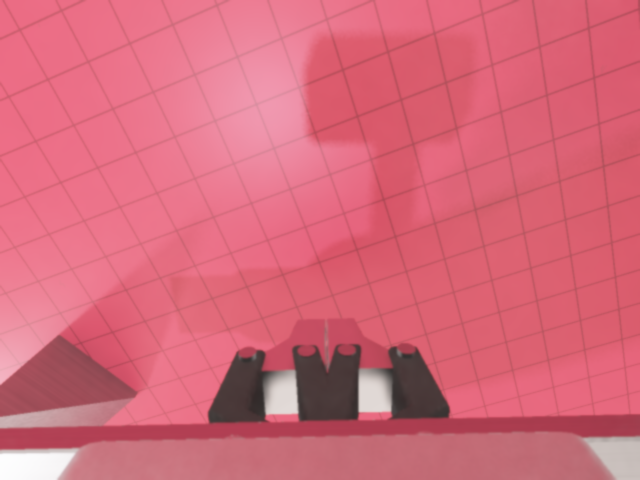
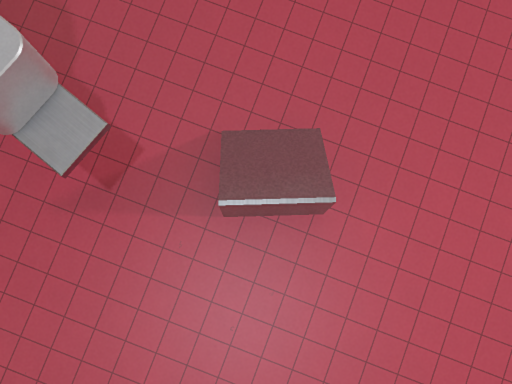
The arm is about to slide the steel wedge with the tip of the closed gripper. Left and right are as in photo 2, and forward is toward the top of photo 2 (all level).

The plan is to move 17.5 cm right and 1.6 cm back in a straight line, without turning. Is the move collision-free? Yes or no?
Yes
